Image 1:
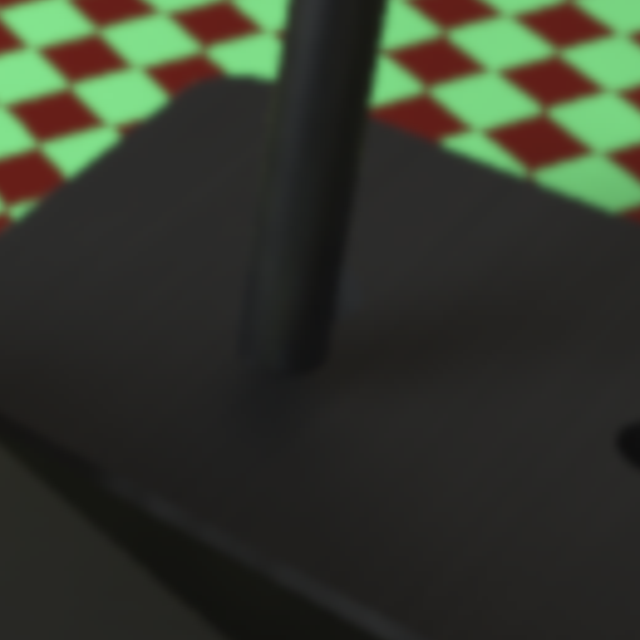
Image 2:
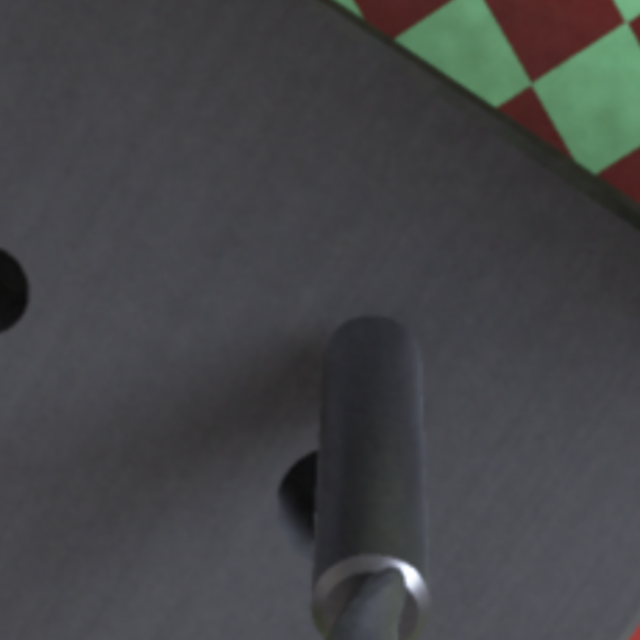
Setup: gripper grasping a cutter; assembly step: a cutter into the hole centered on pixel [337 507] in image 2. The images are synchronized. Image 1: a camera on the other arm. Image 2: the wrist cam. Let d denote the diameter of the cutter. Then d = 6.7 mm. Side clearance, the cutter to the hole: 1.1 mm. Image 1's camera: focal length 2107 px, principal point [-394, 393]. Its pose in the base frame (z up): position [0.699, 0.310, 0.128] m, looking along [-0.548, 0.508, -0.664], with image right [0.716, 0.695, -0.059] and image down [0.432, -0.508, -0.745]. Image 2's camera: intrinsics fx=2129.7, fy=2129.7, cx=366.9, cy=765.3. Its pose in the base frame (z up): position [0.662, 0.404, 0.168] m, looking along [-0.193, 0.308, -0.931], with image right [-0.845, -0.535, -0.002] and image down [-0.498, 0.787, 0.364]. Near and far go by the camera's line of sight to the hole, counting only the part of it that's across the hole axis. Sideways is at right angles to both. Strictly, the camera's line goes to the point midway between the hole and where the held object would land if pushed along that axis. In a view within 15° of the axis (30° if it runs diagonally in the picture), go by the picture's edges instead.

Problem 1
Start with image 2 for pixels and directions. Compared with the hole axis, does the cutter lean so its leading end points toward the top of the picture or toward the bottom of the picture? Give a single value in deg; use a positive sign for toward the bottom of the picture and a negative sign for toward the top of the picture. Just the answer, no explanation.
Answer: -14

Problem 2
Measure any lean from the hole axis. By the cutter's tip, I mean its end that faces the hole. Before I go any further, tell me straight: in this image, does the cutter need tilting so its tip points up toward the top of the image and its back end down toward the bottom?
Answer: No

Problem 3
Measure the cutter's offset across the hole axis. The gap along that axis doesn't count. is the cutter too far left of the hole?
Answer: no

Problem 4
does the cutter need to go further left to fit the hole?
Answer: yes

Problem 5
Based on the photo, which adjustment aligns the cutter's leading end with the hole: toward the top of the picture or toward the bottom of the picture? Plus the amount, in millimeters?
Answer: Down, 11.0 mm
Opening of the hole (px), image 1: [304, 288]
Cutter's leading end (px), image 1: [279, 360]
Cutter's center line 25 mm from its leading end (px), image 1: [331, 39]
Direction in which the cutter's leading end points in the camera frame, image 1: [0.01, 0.88, 0.47]
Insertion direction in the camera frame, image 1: [0.06, 0.75, 0.66]
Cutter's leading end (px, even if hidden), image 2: [371, 357]
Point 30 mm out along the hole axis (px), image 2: [330, 637]
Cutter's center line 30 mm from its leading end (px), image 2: [370, 578]
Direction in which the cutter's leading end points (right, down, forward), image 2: [0.00, -0.58, 0.82]
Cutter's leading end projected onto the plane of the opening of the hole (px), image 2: [371, 352]
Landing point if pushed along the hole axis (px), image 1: [276, 376]
